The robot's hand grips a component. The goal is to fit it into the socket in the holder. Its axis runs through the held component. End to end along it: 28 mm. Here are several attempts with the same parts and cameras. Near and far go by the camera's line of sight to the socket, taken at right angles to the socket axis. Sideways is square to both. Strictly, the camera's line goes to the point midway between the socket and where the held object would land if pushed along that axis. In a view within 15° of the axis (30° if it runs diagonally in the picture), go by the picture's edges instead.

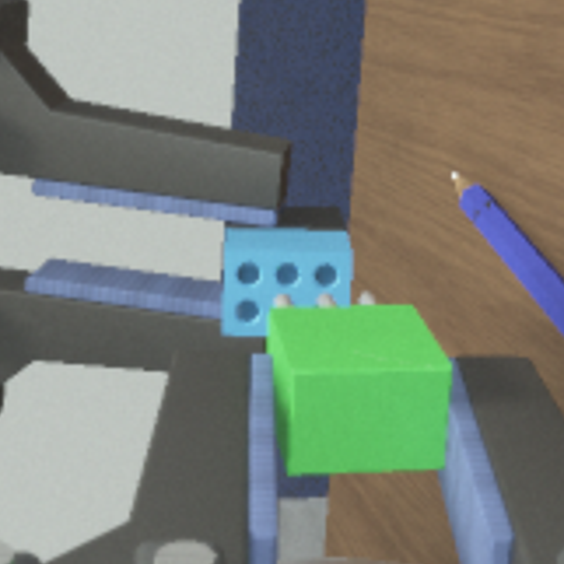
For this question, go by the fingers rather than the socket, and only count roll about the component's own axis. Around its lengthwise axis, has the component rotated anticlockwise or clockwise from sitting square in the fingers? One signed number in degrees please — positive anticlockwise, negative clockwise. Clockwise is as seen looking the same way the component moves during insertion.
-0.1
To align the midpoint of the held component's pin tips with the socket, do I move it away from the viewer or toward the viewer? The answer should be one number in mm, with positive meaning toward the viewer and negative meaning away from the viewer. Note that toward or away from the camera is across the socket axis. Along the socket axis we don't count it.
-1.0
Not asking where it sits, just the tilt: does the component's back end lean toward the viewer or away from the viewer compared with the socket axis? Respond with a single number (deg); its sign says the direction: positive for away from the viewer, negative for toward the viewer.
2.6
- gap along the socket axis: 15.4 mm

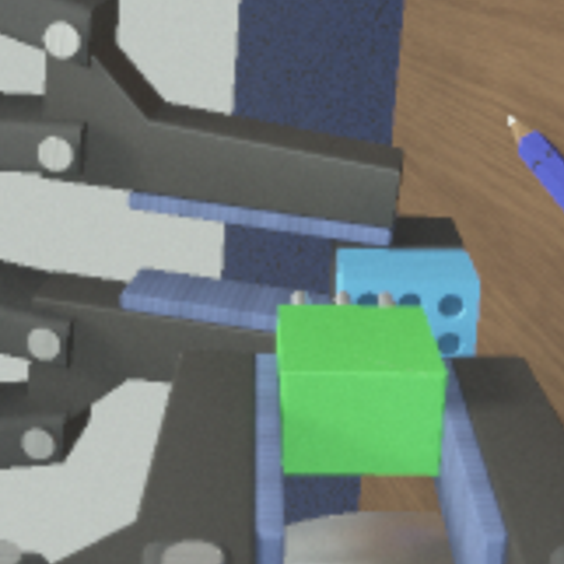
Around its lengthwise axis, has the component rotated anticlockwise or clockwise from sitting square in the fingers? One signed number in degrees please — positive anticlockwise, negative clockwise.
0.0
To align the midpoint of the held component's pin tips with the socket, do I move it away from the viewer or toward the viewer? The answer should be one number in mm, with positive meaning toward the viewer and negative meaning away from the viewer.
-3.9
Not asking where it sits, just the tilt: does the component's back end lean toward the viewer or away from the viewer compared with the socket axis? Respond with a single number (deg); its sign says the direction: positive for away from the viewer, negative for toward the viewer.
-1.7
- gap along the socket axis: 2.6 mm

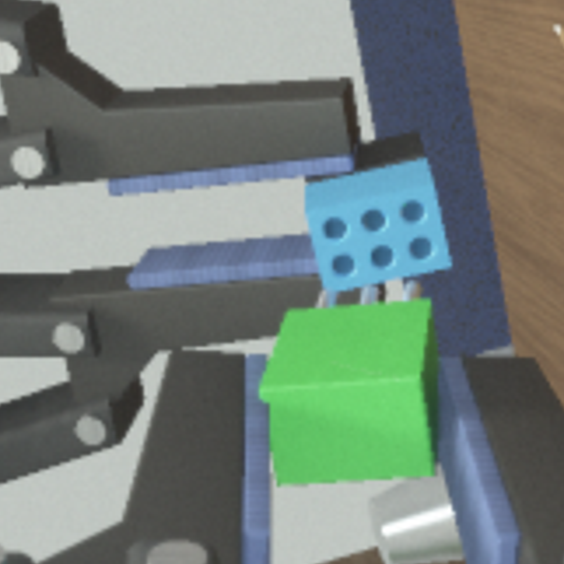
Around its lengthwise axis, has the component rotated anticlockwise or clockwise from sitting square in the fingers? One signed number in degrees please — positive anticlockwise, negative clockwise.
11.3
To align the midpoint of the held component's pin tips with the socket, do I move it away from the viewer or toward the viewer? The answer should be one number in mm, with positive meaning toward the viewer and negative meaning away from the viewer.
4.2
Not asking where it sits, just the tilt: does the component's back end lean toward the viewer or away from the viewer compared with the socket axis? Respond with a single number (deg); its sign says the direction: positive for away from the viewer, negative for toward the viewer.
0.6
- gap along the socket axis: 12.6 mm

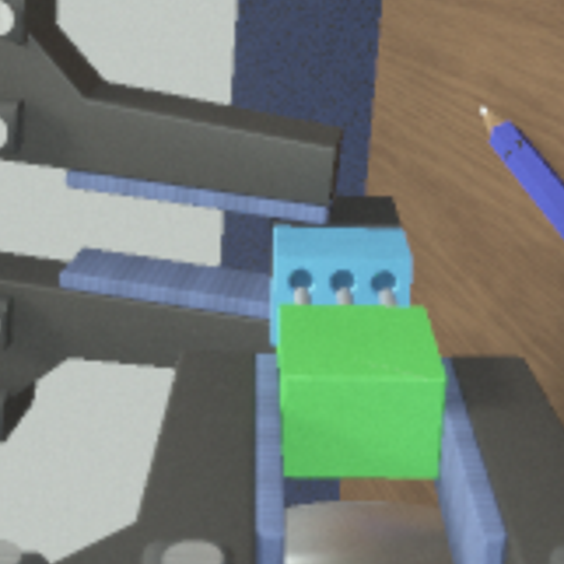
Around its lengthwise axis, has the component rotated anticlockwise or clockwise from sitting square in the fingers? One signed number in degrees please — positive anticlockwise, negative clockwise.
0.0
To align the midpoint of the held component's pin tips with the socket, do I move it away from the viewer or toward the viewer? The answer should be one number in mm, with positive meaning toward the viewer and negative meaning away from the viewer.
0.0
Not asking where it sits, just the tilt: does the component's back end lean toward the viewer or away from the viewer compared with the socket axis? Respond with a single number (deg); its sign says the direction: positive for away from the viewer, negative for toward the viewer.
0.0
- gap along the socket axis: 4.0 mm

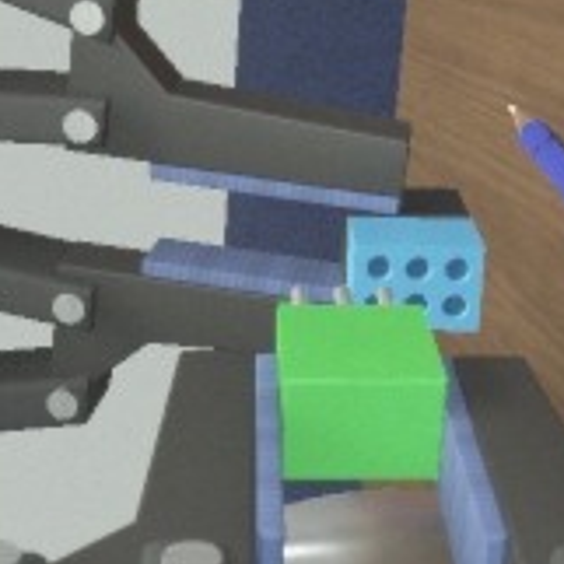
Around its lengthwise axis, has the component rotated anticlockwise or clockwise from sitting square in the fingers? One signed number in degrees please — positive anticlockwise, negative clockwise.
0.0
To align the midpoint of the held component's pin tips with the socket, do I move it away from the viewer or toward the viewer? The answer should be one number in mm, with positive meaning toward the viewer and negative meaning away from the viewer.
-4.2
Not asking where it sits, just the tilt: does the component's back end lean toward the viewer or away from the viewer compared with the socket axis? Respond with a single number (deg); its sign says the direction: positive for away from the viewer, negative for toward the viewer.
1.2
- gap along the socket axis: 12.1 mm

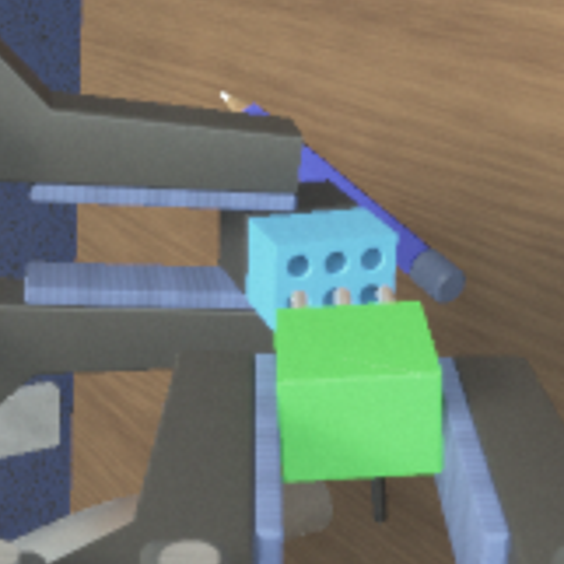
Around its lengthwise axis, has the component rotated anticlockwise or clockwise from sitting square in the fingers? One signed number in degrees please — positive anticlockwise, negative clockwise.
4.5
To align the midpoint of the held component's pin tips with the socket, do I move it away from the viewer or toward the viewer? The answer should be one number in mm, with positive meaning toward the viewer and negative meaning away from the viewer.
-3.3
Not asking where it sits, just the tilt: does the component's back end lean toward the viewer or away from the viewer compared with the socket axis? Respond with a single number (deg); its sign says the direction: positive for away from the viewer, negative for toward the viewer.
-12.8
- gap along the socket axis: 12.1 mm

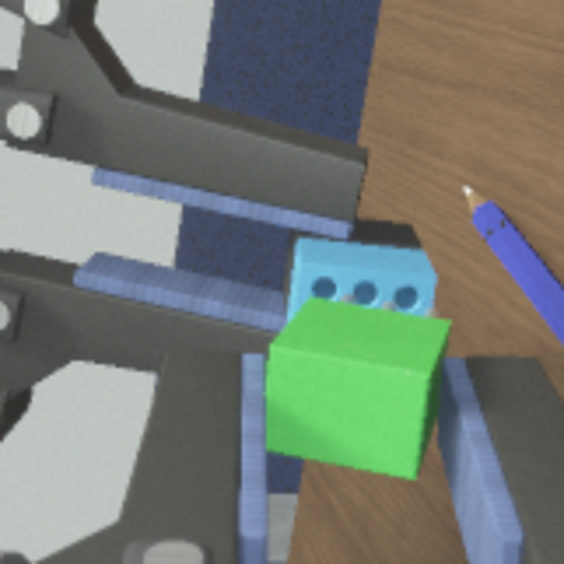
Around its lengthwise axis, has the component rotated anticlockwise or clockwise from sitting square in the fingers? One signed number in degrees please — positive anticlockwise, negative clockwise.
-4.6
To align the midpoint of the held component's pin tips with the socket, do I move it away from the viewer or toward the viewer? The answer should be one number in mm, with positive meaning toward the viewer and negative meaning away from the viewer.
1.4
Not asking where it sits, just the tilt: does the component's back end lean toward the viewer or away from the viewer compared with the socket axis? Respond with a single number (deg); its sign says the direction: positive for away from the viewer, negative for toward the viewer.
-6.7
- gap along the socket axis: 3.8 mm

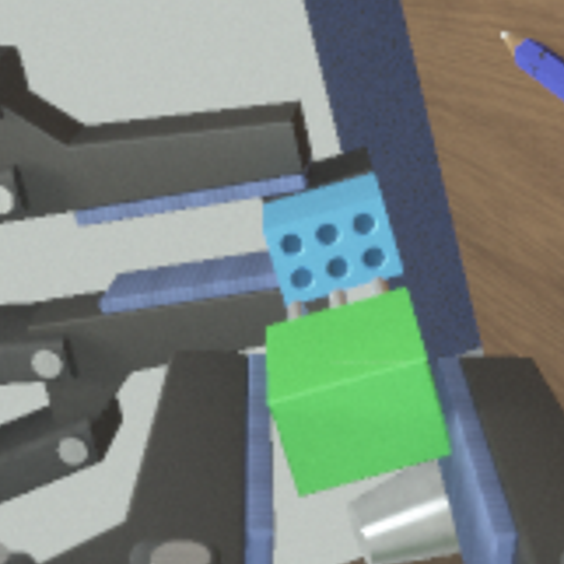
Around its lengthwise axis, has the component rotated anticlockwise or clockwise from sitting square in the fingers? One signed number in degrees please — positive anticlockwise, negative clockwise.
18.3
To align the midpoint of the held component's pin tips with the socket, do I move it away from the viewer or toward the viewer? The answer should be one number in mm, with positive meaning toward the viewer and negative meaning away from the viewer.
-0.4
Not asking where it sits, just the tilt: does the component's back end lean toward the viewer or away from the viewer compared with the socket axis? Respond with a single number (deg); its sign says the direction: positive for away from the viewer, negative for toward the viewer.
0.1
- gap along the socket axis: 22.4 mm
